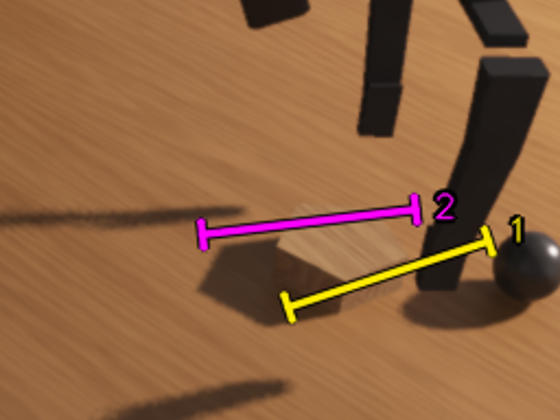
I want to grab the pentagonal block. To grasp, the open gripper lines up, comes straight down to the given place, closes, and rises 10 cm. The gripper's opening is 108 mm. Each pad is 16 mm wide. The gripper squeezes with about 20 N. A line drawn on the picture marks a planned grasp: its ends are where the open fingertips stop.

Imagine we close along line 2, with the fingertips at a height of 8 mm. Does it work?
No
